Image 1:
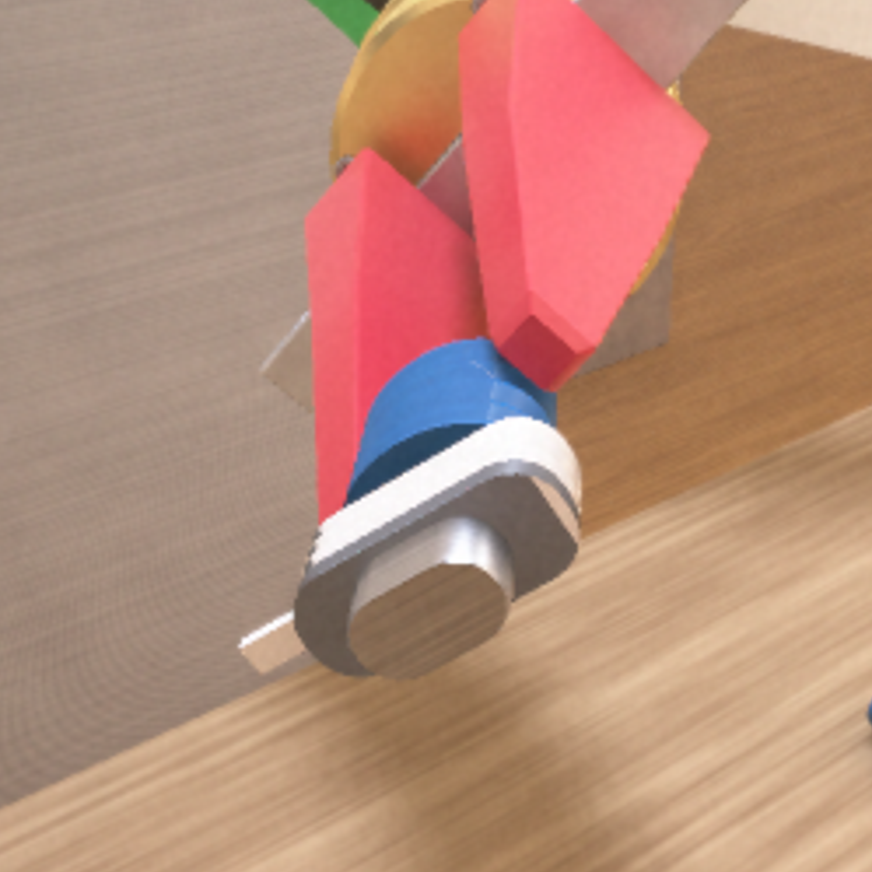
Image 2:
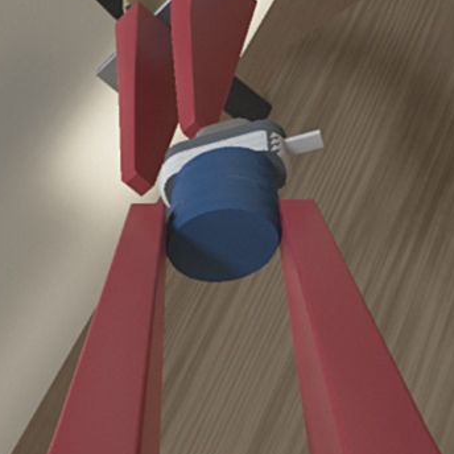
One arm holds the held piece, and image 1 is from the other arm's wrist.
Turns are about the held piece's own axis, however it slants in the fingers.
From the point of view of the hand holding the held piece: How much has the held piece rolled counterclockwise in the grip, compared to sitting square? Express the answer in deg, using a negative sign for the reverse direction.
+16.3

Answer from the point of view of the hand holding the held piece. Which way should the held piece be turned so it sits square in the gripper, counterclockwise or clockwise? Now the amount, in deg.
Clockwise, 16.3°

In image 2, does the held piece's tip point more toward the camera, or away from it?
Away
